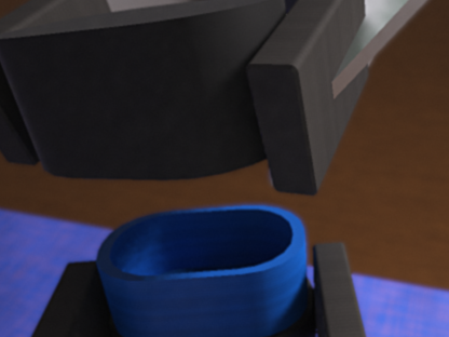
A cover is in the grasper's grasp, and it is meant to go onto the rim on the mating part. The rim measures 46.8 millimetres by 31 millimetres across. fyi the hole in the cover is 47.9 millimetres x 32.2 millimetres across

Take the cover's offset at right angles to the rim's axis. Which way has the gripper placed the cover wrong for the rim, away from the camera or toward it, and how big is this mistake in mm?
Toward the camera, 4 mm.
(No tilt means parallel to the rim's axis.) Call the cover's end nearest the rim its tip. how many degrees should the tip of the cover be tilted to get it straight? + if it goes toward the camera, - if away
-3°
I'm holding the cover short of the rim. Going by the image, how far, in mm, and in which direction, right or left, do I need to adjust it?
3 mm, right
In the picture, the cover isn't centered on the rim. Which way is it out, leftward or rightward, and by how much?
Leftward, 3 mm
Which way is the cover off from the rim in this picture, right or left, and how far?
Left, 3 mm
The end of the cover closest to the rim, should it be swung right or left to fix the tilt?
It should be swung left.
